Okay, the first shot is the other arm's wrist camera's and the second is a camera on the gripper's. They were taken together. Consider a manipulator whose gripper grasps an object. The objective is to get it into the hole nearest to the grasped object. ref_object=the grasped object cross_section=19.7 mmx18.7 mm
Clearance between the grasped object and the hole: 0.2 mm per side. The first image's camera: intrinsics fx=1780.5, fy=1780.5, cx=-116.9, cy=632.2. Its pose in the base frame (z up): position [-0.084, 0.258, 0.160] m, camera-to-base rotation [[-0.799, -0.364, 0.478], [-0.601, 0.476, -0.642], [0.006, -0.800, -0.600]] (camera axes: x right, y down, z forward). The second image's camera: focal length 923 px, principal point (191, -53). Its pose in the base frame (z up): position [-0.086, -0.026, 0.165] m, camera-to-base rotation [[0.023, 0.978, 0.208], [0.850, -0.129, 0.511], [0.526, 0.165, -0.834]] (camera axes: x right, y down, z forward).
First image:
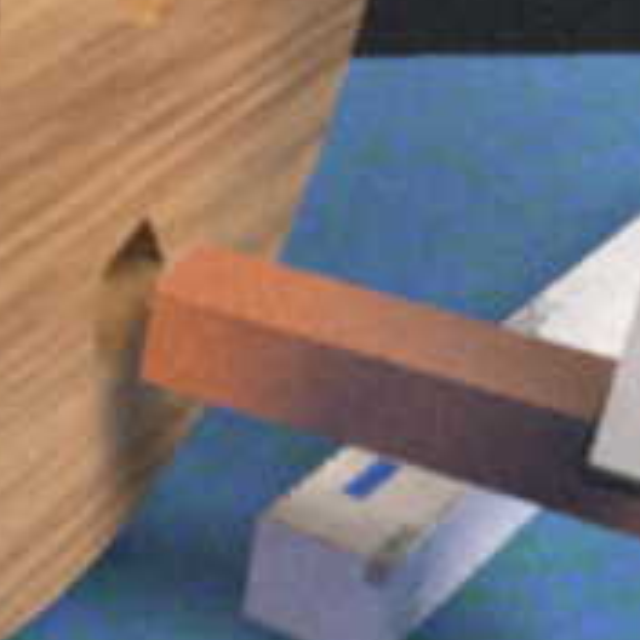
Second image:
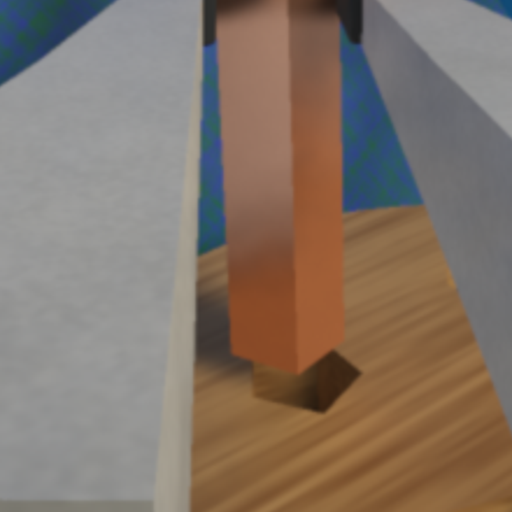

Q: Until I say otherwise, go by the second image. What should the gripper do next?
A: Turn the object 7 deg counterclockwise, as seen from its tail end. Move the object 3 mm right and 1 mm towards the camera. Then guide it straight in.
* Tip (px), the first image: (175, 318)
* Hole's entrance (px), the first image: (128, 292)
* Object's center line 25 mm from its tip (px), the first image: (350, 371)
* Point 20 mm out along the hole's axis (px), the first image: (265, 333)
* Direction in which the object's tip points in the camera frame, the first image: [-0.82, -0.35, 0.46]
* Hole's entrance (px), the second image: (301, 372)
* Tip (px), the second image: (284, 335)
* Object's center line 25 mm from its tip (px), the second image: (280, 204)
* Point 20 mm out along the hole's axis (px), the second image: (298, 269)
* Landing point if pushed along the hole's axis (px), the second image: (285, 367)
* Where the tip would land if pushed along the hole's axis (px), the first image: (132, 306)
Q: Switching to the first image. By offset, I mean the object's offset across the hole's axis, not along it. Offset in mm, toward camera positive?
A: -3 mm
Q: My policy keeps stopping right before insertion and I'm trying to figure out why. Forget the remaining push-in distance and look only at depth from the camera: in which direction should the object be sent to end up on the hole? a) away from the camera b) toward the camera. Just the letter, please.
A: b
